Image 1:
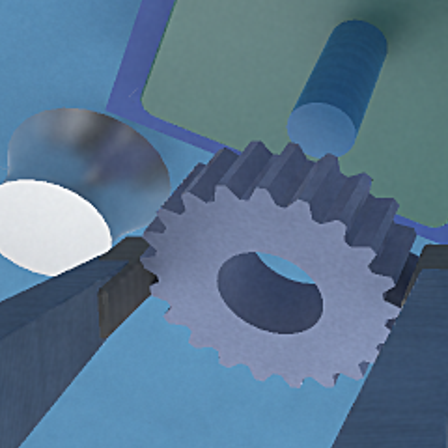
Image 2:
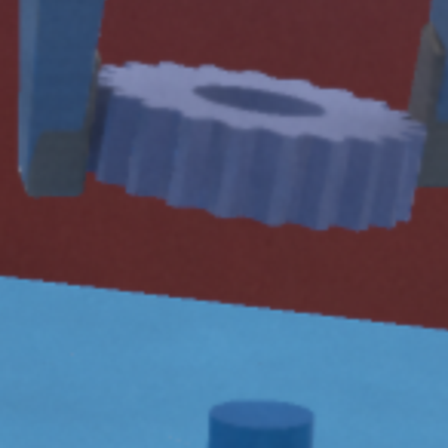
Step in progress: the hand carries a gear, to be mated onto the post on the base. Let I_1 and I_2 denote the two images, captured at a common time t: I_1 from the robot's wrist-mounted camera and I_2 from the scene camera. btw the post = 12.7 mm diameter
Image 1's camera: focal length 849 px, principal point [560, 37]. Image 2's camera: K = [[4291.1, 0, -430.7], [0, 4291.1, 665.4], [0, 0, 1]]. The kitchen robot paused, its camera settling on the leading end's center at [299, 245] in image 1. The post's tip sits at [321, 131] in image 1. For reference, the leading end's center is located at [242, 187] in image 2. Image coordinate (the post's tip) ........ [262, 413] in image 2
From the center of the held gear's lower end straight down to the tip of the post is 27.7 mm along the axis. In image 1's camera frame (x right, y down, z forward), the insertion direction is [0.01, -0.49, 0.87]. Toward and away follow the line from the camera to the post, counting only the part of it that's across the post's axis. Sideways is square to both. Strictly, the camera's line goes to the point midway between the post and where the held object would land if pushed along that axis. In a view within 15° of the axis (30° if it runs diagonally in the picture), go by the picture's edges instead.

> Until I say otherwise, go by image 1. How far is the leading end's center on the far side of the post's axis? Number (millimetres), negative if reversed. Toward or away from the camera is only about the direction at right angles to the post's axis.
1

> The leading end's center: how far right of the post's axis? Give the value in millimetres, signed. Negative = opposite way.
4

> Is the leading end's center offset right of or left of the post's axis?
right
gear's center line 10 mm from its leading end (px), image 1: [271, 291]
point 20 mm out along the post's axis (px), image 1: [290, 202]
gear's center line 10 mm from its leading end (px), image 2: [258, 105]
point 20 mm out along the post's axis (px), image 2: [270, 253]
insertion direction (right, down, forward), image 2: [0.00, 0.94, 0.33]
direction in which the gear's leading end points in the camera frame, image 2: [-0.13, 0.94, 0.32]
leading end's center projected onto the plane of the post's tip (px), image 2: [231, 410]
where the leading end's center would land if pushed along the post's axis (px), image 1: [340, 140]

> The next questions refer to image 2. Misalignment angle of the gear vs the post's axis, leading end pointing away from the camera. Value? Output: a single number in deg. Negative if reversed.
-1.8

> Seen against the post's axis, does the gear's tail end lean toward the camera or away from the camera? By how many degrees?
away, 1.8°
